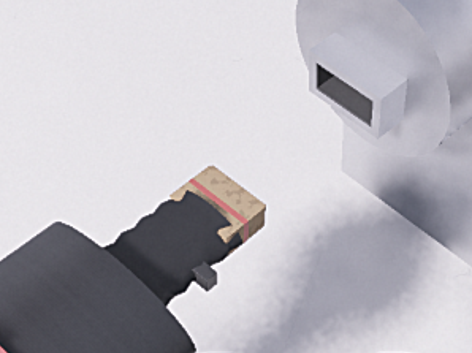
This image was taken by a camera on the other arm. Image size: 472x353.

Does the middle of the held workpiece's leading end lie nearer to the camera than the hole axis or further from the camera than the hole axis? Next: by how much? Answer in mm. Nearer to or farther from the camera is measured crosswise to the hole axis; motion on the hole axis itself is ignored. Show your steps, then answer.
Tip at (239, 194), hole at (343, 94)
Gap along the axis ≈ 32.2 mm
Pushed straight in, it lands at (358, 105)
Its miss has a component of 6.0 px nearer to the camera
Scale that way ≈ 2.69 px/mm
Offset = 6.0 / 2.69 = 2.2 mm
So: 2.2 mm nearer
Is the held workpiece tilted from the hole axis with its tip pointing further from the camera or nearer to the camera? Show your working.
Tip at (239, 194)
30 mm back along its center line: (114, 292)
If it were straight, that would be at (109, 290)
The difference has a component of 2.9 px nearer to the camera
At about 1.36 px/mm, that's 2.9 / 1.36 = 2.1 mm
Its tail end leans asin(2.1 / 30) = 4° that way, so its tip points further from the camera
So: Further
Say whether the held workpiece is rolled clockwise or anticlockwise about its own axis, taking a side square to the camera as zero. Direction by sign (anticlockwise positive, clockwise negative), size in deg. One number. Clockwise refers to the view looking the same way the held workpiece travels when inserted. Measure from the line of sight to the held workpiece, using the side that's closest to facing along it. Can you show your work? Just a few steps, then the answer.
Across its tip, its midline runs from (213, 174) to (265, 214)
Square to the camera, that would run from (216, 165) to (261, 222)
So it's rolled about 30° anticlockwise
So: 30
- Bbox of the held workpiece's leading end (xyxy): [213, 164, 265, 223]
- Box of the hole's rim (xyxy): [316, 63, 372, 125]
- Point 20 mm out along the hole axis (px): (271, 147)
